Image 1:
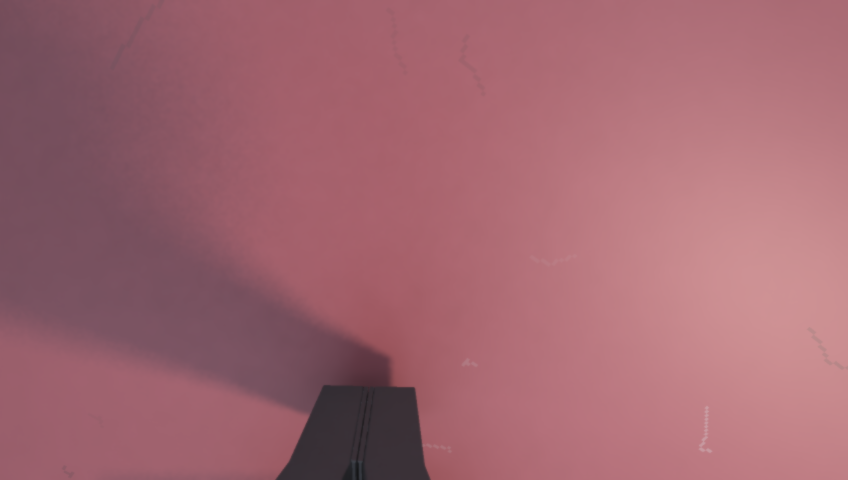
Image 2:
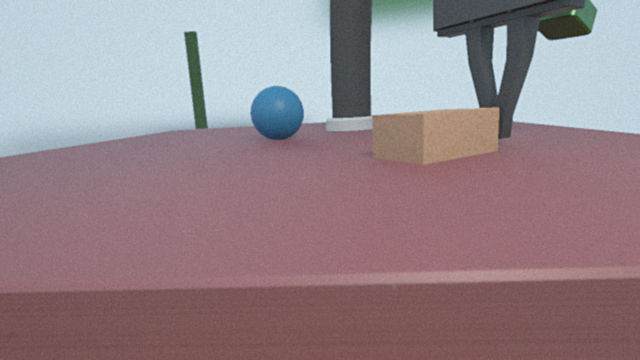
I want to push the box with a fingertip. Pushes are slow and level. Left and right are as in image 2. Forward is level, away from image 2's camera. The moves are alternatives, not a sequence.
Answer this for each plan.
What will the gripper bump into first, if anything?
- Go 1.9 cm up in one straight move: Nothing
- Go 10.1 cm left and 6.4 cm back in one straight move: The box
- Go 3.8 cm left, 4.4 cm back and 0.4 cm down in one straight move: The box
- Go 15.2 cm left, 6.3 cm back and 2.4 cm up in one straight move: The box
